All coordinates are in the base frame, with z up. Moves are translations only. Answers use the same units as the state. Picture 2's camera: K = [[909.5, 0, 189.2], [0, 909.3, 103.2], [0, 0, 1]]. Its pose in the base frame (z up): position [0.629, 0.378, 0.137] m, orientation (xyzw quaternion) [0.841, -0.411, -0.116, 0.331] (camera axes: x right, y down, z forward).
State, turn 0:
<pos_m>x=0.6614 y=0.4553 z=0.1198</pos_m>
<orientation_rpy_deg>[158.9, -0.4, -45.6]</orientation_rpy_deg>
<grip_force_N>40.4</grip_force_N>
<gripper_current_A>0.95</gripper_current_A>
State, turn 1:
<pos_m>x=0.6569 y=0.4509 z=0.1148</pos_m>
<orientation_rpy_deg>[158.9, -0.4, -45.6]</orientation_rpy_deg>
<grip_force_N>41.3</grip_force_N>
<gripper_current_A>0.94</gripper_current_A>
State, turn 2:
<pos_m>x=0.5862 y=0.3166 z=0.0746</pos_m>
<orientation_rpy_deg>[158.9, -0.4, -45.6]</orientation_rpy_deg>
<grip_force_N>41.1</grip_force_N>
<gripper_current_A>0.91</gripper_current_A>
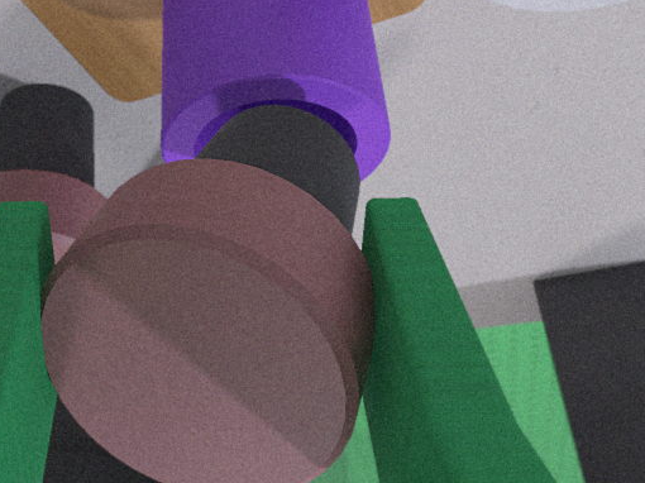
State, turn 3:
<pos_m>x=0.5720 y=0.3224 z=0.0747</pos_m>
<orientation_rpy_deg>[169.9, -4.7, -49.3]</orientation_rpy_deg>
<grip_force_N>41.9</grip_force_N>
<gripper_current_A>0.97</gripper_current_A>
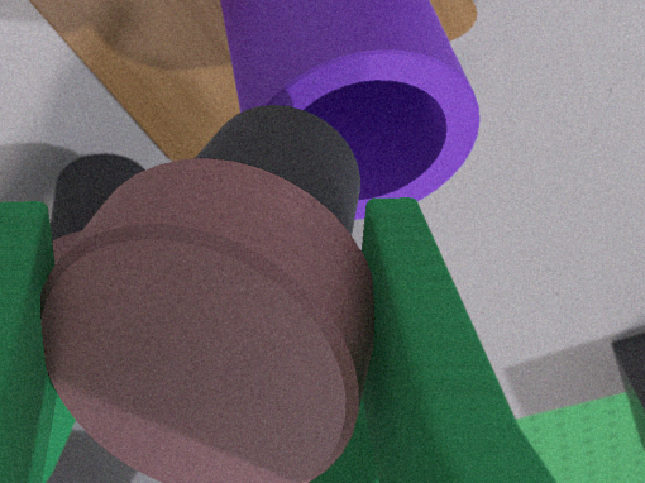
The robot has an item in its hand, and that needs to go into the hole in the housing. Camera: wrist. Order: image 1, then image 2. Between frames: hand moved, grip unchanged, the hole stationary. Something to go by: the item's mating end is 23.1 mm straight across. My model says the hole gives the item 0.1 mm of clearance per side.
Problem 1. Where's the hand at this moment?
x=0.5720 y=0.3224 z=0.0747
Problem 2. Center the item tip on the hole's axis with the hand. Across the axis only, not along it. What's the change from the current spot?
x=0.0061 y=-0.0121 z=0.0000
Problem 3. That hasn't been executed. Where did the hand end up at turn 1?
x=0.6569 y=0.4509 z=0.1148
